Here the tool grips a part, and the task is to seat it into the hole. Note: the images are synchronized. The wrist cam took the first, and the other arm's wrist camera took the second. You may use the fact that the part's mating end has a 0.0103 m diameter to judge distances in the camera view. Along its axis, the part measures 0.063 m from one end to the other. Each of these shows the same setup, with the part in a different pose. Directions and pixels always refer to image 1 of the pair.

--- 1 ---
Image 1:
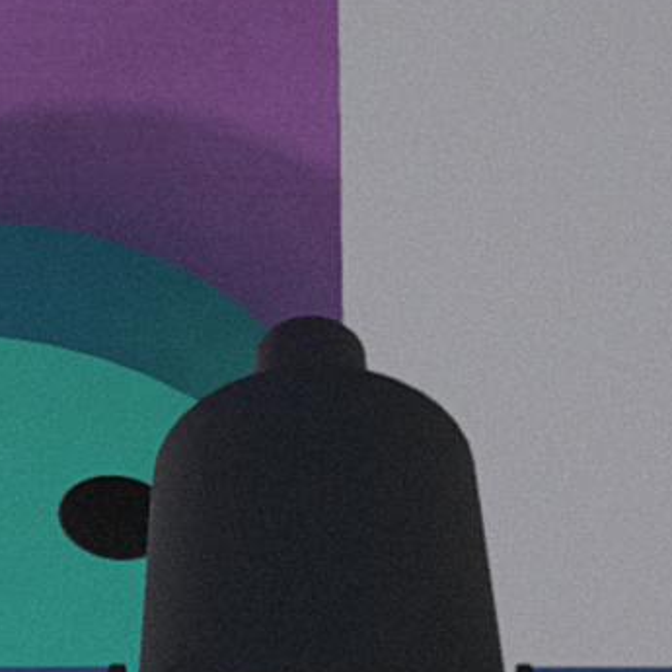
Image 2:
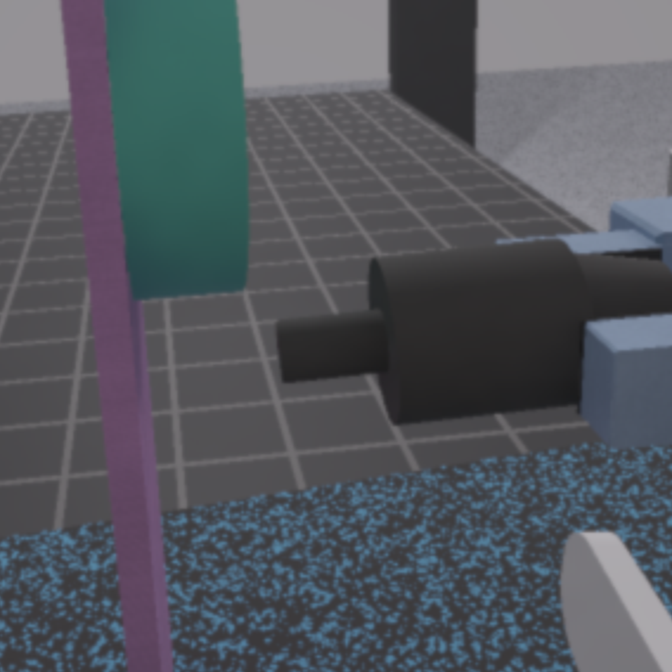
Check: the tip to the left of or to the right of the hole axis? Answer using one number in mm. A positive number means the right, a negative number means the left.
16.6
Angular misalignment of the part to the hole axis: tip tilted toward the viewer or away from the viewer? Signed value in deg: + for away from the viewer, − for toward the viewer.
-2.2
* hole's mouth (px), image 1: [117, 518]
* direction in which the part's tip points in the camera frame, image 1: [-0.05, -0.68, 0.73]

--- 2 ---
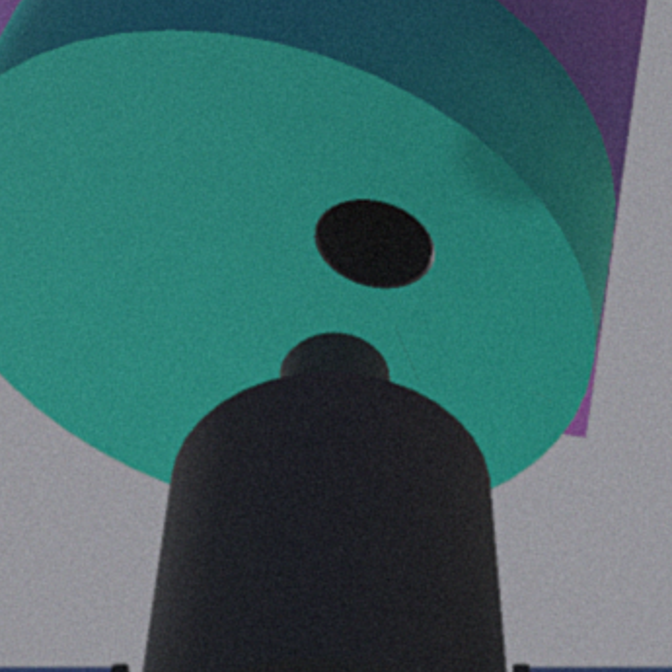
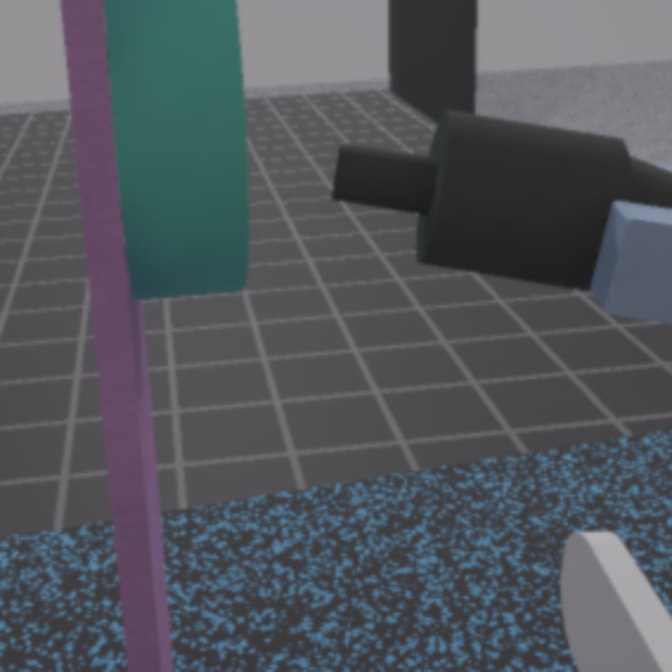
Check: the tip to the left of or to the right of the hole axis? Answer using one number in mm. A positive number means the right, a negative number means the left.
-0.2
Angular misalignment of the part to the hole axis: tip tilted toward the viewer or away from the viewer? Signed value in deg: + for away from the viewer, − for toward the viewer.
13.4
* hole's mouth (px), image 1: [374, 245]
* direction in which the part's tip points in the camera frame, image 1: [0.00, -0.65, 0.76]
